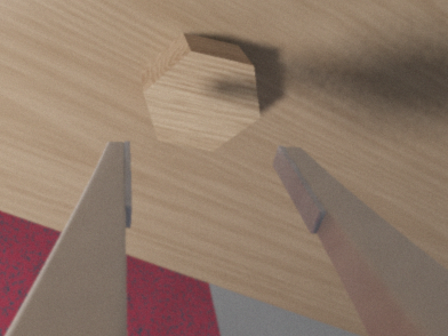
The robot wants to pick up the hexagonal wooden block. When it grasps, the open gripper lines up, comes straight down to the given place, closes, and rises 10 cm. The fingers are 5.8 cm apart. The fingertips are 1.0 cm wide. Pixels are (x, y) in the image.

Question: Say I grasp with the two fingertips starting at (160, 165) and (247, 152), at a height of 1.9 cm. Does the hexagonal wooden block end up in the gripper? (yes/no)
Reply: no
